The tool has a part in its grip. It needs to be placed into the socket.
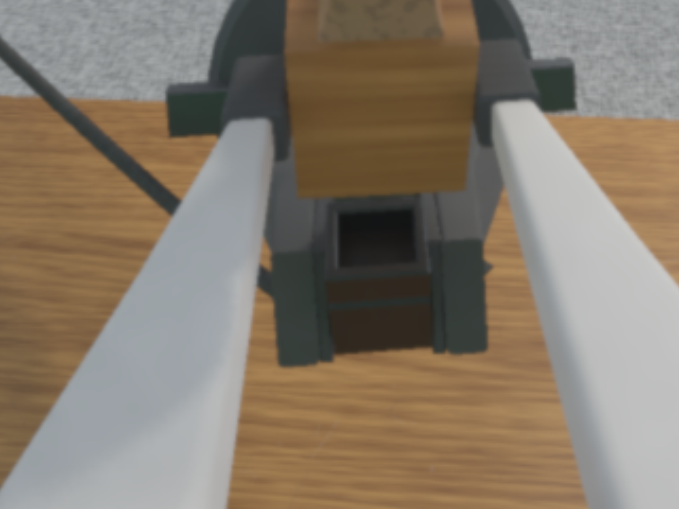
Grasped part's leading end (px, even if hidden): (379,171)
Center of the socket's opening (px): (375,235)
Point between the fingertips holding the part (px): (379,69)
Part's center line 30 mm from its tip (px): (379,38)
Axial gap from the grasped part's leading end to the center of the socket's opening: 9 mm
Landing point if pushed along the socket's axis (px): (381,206)
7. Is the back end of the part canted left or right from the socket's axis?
Right
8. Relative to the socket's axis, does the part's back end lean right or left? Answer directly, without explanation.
Right
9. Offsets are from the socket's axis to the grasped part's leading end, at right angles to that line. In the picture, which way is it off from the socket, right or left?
right
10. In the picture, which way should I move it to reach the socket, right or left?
left
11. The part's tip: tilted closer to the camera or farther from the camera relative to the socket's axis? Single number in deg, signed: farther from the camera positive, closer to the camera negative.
1
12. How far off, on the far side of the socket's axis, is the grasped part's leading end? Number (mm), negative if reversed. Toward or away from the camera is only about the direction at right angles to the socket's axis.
5
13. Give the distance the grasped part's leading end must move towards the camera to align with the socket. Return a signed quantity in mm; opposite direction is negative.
5
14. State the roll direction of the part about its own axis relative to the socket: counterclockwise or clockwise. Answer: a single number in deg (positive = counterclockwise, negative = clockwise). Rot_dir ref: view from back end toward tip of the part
0
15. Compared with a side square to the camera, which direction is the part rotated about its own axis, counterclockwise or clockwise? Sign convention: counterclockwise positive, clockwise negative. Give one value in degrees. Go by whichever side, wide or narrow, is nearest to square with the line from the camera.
3
